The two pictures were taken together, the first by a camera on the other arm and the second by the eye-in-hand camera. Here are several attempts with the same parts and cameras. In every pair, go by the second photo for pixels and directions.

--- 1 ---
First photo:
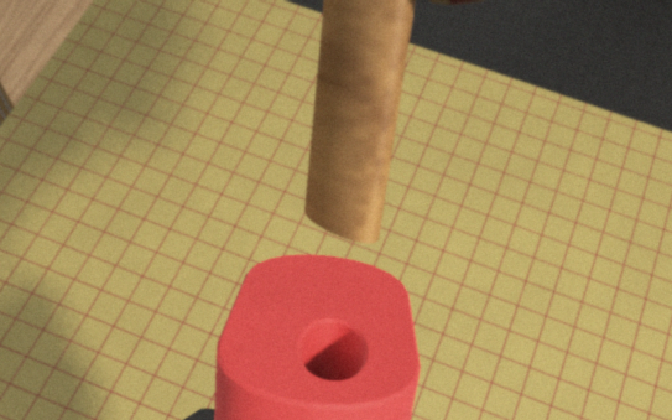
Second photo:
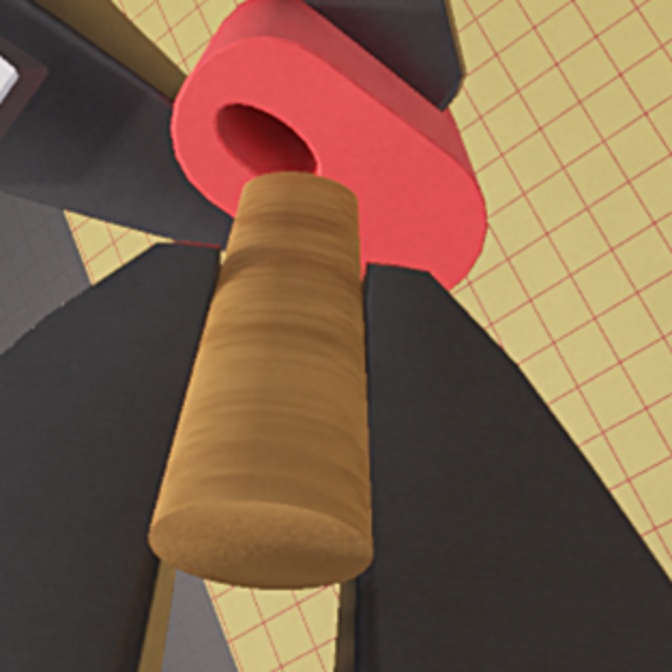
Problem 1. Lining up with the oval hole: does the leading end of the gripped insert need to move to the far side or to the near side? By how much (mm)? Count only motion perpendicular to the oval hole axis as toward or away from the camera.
1 mm to the near side
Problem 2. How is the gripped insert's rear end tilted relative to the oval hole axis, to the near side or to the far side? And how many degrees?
0°
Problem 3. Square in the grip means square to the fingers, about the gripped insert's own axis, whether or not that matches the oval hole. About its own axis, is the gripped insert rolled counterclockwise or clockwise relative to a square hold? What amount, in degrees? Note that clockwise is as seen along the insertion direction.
0°

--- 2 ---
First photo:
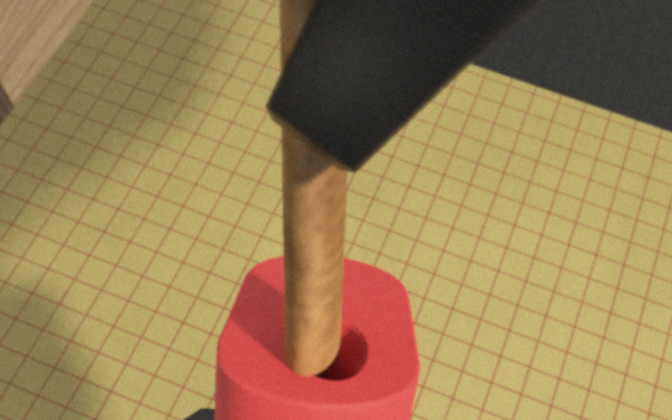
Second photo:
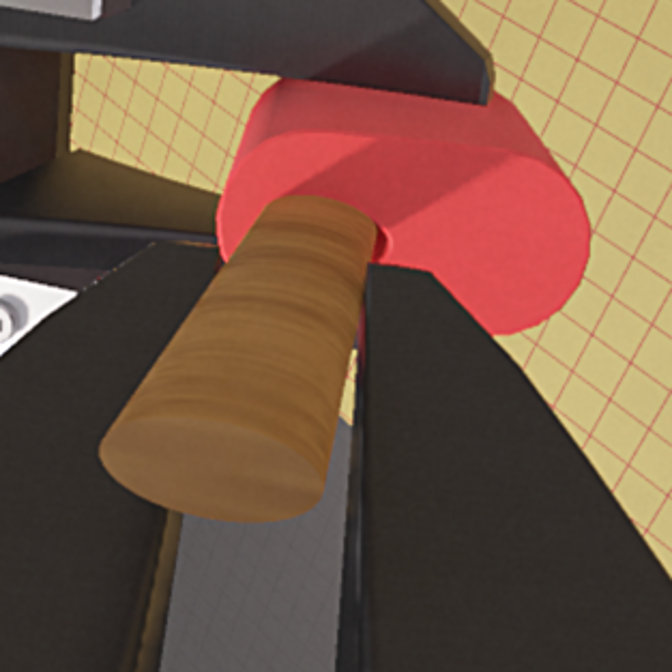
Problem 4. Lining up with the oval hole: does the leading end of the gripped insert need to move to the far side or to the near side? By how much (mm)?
2 mm to the far side
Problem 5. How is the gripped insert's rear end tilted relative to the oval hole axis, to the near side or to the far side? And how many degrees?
5° to the near side
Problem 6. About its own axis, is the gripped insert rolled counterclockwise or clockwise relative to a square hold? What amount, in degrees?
4° clockwise
